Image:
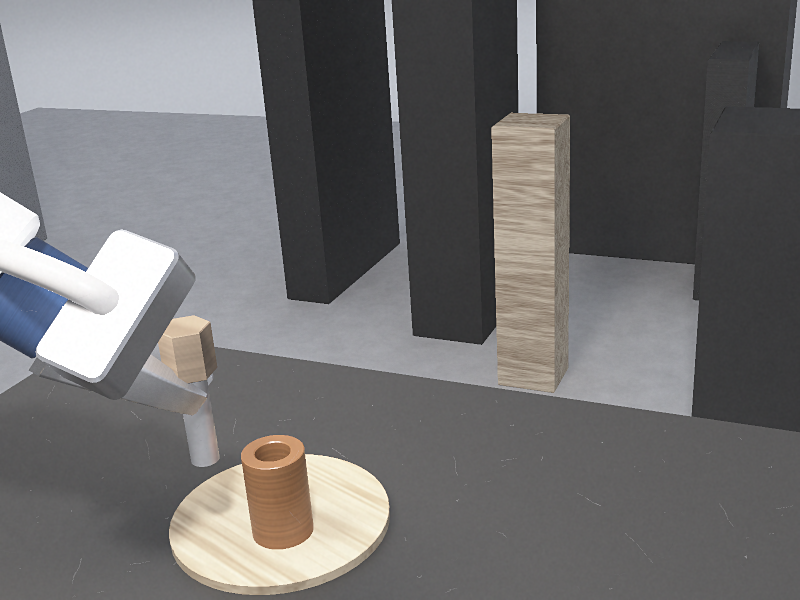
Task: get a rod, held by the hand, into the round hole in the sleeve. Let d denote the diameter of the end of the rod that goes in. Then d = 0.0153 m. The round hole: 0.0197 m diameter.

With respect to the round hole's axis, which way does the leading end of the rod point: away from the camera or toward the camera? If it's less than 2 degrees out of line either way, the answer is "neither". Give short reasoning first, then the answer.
If it were straight, the rod would be seen about 59° from end-on
It's seen about 59° from end-on
Its tail end leans 59 - 59 = 0°
=> neither

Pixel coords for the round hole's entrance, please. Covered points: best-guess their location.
[272, 451]

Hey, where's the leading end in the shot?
[205, 459]

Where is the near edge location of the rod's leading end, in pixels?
[206, 466]

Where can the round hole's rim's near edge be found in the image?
[274, 460]

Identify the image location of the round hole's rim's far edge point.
[270, 442]

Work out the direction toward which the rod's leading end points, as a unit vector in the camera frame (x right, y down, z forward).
[0.06, 0.91, 0.40]

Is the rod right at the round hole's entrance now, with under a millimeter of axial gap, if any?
yes

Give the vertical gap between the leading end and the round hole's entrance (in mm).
0.1 mm

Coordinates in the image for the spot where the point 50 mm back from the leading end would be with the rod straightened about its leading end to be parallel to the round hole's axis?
[191, 377]

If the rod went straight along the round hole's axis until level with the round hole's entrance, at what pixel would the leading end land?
[205, 459]
